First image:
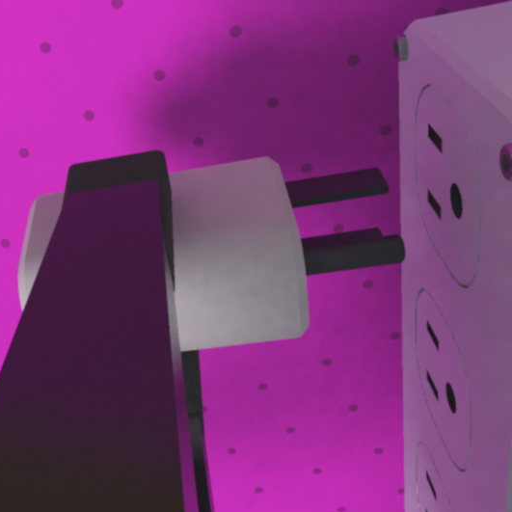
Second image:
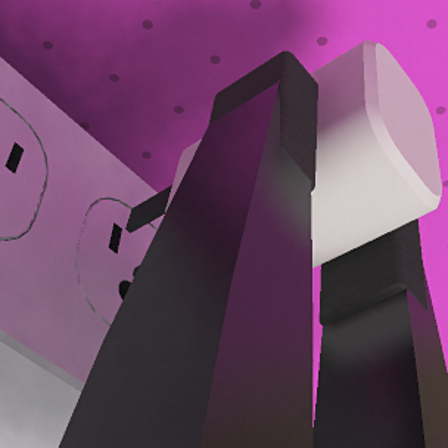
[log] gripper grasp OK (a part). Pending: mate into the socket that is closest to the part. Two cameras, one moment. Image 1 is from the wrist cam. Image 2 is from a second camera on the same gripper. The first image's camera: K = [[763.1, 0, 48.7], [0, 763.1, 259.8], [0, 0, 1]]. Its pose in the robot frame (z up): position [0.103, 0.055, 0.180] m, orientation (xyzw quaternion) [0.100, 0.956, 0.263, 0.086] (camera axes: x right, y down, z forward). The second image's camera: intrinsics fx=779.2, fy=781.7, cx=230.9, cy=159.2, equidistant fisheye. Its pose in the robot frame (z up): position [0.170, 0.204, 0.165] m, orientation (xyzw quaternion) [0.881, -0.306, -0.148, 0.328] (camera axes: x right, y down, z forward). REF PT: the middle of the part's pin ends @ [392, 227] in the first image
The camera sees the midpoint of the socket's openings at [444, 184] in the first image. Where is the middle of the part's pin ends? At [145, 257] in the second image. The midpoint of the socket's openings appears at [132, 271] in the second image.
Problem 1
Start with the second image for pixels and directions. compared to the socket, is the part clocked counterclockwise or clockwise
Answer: clockwise
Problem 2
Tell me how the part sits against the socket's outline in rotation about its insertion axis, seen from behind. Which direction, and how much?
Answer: Clockwise, 5 degrees
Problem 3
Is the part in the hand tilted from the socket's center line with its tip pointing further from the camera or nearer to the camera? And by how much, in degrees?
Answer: 0°
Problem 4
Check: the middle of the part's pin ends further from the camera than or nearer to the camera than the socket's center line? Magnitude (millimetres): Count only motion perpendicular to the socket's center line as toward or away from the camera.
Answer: Nearer, 6 mm
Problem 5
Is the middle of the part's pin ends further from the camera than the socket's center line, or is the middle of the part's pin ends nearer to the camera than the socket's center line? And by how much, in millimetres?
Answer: Nearer, 6 mm
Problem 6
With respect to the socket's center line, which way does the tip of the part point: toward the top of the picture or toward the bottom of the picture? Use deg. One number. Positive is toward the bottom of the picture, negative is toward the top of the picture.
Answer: 0
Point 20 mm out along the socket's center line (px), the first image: [319, 204]
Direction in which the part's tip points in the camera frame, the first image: [0.97, -0.15, -0.22]
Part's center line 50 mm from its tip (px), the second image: [351, 147]
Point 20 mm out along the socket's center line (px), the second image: [201, 235]
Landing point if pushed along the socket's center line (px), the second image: [114, 273]
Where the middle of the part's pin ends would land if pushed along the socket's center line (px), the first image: [451, 219]
